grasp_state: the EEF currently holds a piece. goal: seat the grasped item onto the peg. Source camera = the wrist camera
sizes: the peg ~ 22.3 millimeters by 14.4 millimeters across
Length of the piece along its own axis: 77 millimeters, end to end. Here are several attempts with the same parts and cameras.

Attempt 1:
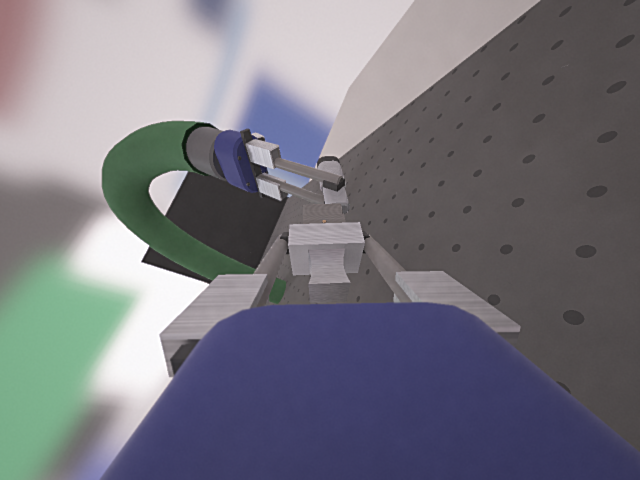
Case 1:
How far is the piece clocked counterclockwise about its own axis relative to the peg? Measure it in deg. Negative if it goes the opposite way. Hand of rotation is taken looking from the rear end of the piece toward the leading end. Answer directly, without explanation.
0
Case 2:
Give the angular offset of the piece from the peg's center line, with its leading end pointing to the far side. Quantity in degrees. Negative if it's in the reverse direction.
1
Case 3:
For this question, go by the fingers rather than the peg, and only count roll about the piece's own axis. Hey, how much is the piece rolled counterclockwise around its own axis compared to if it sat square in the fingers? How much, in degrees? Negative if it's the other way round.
0
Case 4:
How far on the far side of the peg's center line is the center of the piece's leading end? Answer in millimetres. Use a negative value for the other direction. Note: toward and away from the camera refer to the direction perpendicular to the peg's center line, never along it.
-4
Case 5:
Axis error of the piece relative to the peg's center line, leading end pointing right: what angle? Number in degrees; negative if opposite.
2
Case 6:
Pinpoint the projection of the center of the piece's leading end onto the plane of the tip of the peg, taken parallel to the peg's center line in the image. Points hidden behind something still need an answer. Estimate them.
(321, 209)
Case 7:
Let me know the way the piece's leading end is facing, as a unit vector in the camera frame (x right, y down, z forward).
[-0.05, -0.74, 0.68]

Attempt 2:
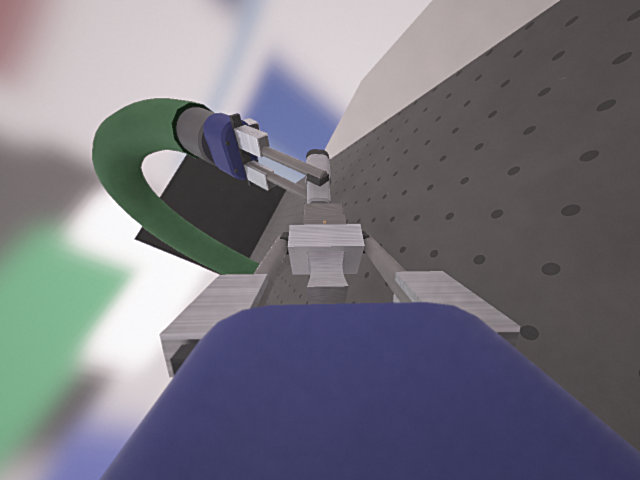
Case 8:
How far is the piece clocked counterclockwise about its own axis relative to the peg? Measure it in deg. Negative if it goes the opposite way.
3
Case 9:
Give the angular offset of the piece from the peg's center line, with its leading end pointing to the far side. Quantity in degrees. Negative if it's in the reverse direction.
0
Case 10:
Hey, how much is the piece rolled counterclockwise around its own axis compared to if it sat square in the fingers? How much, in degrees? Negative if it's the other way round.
0
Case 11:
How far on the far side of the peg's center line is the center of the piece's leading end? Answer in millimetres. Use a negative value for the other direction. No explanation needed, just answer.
1
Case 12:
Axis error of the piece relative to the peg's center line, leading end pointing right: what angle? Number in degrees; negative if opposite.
0
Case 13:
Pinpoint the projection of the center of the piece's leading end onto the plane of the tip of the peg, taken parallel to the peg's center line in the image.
(323, 205)
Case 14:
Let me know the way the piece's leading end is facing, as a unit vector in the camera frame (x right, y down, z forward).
[-0.02, -0.77, 0.64]

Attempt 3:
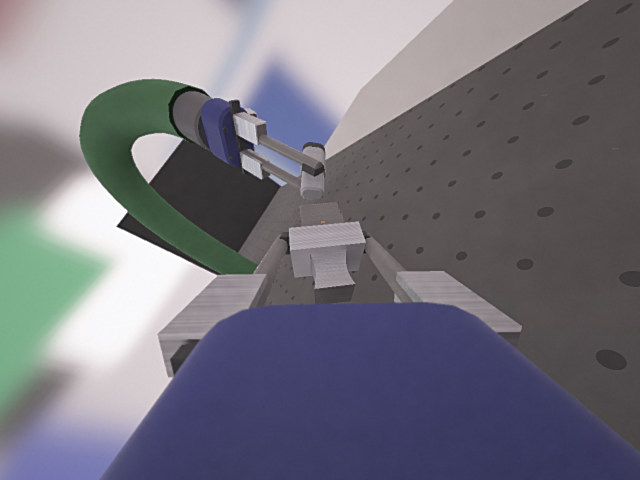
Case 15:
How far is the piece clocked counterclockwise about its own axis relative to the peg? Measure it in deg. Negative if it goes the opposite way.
8
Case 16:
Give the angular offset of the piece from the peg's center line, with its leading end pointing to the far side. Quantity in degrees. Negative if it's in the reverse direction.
-1
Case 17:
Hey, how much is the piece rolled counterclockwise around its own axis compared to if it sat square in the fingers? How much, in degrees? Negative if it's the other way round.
0
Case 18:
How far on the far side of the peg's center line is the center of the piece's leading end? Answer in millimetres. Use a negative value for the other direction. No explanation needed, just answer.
5
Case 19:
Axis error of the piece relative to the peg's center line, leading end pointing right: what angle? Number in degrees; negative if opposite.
-8
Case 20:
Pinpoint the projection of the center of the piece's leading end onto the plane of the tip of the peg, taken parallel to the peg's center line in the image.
(318, 198)
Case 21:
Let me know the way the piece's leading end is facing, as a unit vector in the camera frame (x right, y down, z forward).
[-0.13, -0.77, 0.63]

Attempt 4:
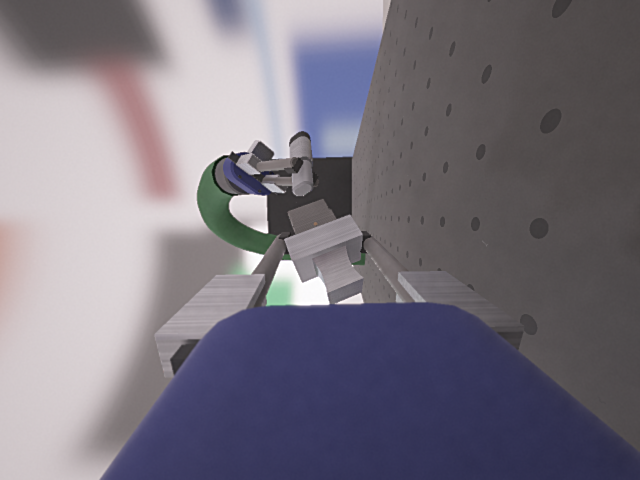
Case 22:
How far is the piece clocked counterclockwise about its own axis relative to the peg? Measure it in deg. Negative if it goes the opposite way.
-29
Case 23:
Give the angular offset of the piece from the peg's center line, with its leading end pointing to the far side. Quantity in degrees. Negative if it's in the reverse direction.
3
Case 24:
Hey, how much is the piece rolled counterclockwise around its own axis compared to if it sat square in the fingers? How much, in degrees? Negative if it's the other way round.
7
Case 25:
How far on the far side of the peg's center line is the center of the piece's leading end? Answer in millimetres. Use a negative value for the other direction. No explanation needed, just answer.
-3
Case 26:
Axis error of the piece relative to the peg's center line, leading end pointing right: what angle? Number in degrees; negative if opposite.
-16
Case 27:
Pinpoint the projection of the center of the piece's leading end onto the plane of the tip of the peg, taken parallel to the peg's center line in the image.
(305, 187)
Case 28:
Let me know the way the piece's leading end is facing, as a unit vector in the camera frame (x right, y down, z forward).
[-0.36, -0.75, 0.56]

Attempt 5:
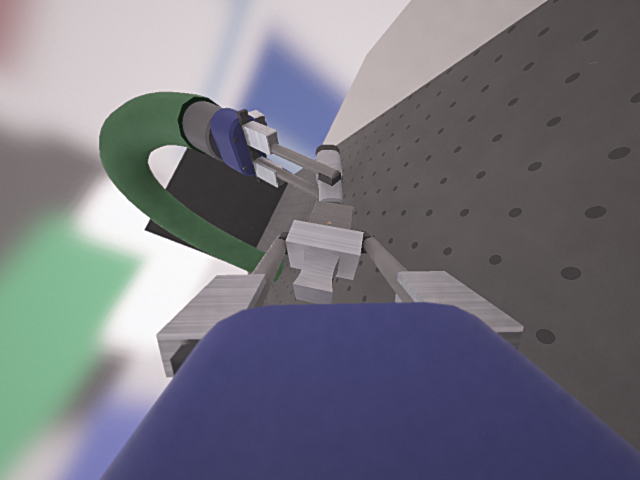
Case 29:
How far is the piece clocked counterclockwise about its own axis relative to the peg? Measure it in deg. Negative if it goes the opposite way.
2
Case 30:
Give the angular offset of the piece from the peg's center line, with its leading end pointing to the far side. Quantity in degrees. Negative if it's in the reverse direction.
2
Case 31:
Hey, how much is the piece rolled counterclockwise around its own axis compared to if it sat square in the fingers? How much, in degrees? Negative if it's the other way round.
0
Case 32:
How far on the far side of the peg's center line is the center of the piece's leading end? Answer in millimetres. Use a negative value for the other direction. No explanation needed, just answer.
0
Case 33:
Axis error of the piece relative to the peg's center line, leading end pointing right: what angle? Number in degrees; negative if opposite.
14
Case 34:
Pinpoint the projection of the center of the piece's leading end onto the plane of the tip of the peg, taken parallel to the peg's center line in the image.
(333, 205)
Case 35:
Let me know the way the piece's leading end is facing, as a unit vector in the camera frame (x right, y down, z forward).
[0.22, -0.78, 0.58]

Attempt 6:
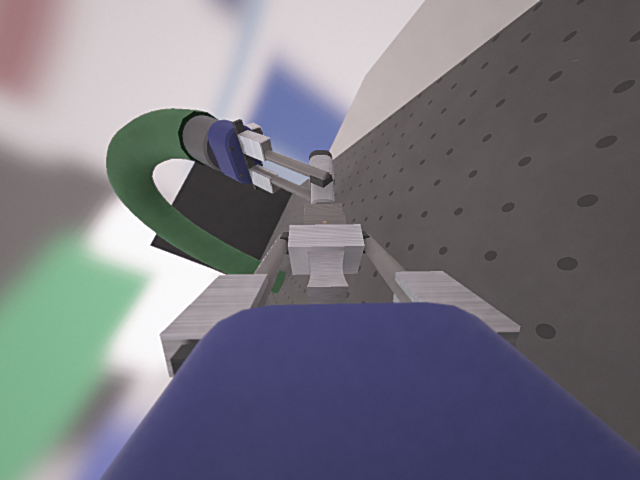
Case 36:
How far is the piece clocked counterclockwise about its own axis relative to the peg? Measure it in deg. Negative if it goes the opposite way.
0
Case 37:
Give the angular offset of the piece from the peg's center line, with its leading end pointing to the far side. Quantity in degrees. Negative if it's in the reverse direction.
0
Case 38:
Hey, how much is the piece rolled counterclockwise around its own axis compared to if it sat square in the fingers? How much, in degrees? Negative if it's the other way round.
0
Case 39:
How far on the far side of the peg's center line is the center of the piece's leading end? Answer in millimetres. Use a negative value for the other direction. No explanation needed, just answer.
0
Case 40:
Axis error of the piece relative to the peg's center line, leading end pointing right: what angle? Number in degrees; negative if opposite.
0
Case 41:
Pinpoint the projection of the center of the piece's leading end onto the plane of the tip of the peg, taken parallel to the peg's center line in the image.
(323, 206)
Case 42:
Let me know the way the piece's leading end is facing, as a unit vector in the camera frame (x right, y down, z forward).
[-0.02, -0.77, 0.64]
